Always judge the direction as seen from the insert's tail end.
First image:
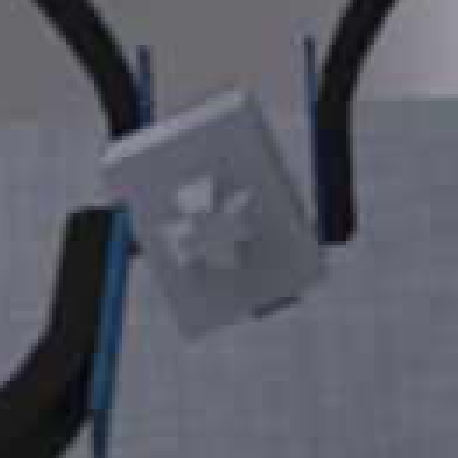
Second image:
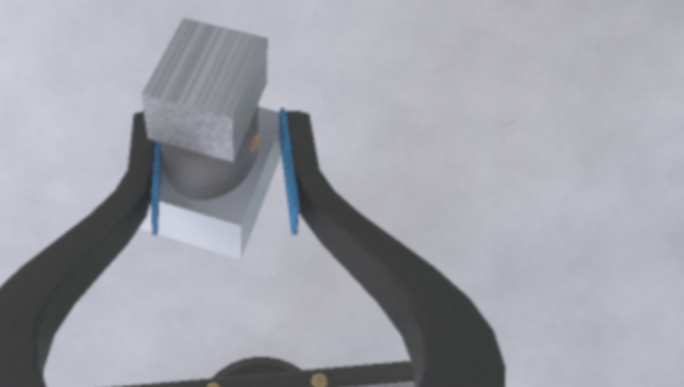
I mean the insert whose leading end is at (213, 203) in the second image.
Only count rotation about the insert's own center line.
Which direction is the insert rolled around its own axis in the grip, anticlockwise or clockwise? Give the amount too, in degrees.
21 degrees clockwise

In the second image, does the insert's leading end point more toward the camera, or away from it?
away

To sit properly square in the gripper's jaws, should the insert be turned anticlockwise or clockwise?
anticlockwise
